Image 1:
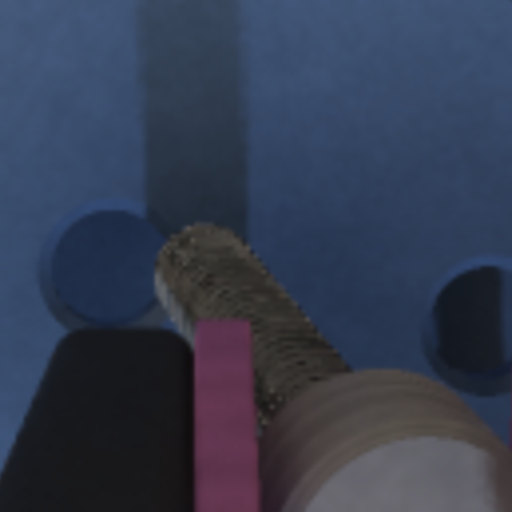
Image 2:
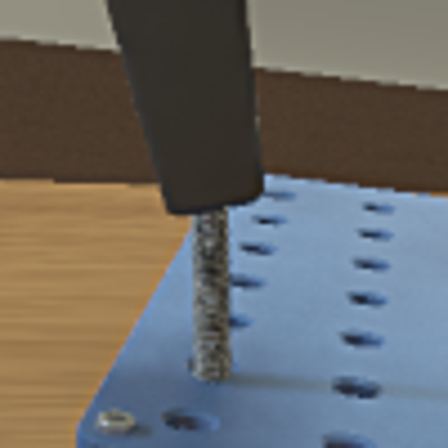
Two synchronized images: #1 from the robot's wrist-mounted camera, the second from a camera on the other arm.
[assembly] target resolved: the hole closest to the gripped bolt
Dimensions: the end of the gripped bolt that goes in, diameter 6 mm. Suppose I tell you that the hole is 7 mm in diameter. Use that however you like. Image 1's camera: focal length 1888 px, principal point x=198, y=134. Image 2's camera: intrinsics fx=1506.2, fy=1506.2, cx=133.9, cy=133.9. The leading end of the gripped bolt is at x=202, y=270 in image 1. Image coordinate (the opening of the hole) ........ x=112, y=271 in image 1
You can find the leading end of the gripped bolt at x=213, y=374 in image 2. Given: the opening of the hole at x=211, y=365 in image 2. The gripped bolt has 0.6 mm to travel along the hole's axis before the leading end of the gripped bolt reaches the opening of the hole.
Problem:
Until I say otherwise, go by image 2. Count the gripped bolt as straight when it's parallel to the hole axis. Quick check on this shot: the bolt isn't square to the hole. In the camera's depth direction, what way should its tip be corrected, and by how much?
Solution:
Toward the camera, 6°
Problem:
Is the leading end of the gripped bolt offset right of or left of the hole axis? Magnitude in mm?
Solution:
0.4 mm right
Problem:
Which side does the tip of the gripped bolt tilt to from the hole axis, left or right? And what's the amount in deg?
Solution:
6° right
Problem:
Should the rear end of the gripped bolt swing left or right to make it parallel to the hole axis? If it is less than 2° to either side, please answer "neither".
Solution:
Right
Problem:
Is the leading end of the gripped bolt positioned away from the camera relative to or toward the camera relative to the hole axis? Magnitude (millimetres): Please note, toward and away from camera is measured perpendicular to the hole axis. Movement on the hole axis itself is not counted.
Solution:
5.2 mm toward
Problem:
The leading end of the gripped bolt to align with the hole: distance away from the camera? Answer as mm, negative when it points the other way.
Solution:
5.2
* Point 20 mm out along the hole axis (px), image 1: x=143, y=348
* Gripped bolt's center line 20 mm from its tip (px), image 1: x=293, y=394
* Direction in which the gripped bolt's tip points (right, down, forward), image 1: [-0.22, -0.23, 0.95]
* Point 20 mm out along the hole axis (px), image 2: x=224, y=245
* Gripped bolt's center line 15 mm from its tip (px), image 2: x=211, y=285
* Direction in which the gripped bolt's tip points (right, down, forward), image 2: [0.04, 0.95, 0.31]
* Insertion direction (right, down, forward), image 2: [-0.09, 0.97, 0.22]
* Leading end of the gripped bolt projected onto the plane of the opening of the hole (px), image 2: x=213, y=377
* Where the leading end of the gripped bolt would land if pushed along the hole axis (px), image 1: x=201, y=268
